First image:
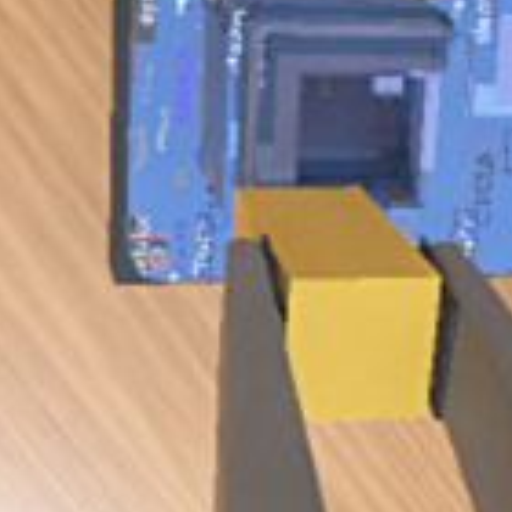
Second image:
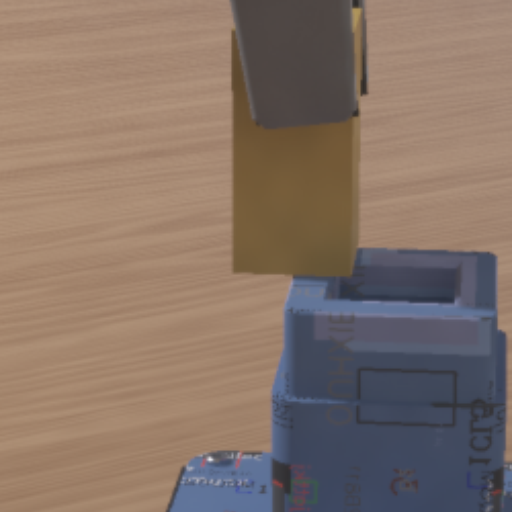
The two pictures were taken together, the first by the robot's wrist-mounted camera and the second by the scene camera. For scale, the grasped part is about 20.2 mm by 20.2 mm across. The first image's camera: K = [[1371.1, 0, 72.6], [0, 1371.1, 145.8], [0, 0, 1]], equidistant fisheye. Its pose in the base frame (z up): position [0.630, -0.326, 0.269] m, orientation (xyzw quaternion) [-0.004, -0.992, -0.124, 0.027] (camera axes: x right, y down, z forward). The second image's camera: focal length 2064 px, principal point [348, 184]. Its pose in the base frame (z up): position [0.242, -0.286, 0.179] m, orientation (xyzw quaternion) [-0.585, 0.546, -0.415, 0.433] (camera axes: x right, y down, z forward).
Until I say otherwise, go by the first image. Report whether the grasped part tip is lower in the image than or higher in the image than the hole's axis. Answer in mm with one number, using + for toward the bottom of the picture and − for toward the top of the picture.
+17.5
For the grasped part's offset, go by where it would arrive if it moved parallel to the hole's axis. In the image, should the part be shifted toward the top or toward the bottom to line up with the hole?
Toward the top
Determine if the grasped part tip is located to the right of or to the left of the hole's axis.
left
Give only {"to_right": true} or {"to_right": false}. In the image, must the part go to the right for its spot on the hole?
{"to_right": true}
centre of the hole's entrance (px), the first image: [362, 141]
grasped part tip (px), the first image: [294, 248]
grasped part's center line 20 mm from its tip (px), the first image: [322, 292]
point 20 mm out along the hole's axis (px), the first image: [398, 175]
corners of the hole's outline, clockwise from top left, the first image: [302, 77], [428, 78], [419, 202], [296, 204]
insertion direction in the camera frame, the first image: [-0.06, -0.25, 0.97]
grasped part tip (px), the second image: [297, 256]
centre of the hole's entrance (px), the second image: [394, 279]
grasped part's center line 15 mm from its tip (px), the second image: [297, 174]
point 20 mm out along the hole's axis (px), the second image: [397, 166]
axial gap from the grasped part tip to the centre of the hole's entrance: 0.2 mm
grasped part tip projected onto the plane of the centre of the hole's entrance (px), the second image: [297, 257]
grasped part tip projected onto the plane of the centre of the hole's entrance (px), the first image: [294, 248]
